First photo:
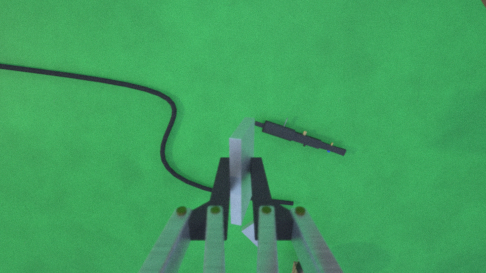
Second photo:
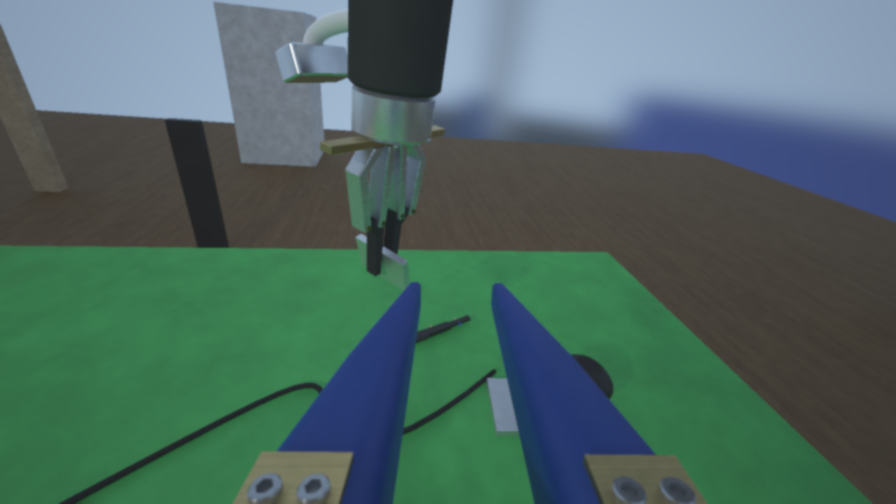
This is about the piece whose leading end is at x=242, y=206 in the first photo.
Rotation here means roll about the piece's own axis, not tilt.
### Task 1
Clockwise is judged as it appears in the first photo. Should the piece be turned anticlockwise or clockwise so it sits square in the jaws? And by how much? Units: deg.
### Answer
15 deg anticlockwise

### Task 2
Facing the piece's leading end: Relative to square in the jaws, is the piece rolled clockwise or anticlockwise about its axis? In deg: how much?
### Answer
15 deg anticlockwise

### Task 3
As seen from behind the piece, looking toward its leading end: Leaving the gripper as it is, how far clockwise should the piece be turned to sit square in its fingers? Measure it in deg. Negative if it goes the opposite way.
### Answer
-15

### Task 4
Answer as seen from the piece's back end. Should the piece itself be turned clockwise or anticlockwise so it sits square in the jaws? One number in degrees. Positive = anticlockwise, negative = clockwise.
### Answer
15
